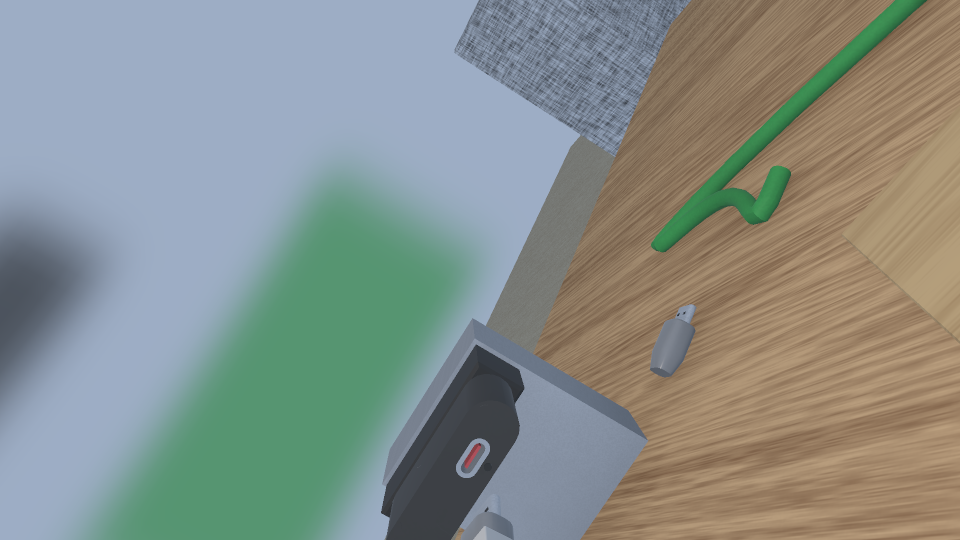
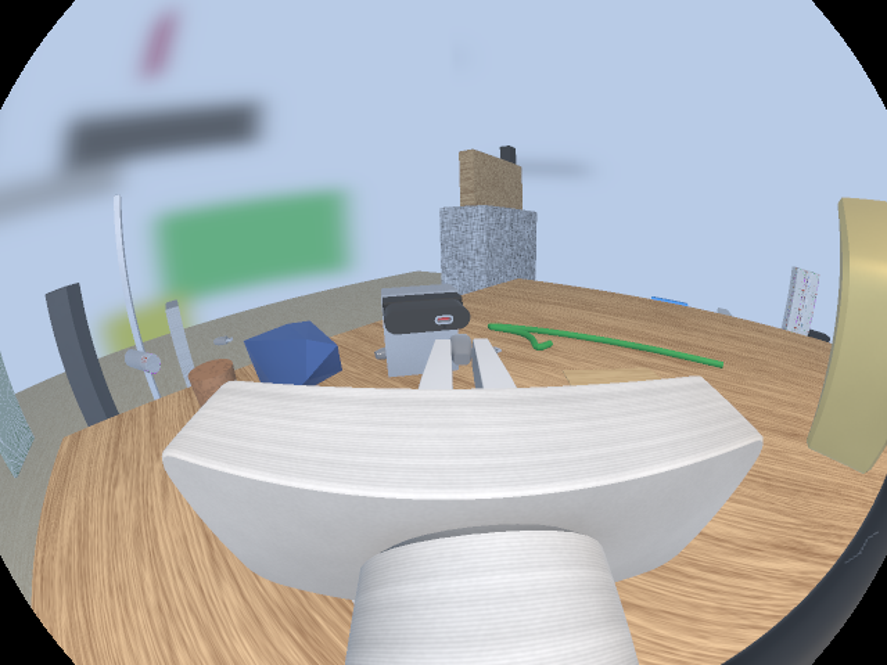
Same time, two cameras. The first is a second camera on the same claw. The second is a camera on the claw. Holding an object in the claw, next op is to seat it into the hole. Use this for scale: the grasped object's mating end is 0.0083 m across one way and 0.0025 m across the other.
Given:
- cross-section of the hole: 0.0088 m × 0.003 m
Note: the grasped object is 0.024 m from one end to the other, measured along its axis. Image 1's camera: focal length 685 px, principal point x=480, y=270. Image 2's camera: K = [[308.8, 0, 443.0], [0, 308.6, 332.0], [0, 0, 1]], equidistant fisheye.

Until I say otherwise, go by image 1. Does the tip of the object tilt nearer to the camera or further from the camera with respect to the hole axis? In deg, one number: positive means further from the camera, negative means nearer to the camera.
-12
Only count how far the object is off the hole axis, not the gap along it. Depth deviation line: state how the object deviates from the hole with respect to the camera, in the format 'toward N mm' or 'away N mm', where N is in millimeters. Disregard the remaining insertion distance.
toward 1.6 mm
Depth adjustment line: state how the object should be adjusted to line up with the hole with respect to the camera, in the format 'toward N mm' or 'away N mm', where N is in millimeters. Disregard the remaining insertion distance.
away 1.6 mm
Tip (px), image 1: x=486, y=507
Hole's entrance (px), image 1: x=472, y=458
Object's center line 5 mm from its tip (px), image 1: x=486, y=524
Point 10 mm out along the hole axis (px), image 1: x=474, y=477
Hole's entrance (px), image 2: x=444, y=319
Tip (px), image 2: x=459, y=336
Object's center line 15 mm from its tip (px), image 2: x=460, y=349
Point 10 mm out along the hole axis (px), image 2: x=447, y=324
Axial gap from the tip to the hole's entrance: 26.8 mm
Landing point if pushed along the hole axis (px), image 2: x=448, y=320
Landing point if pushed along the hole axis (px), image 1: x=481, y=451
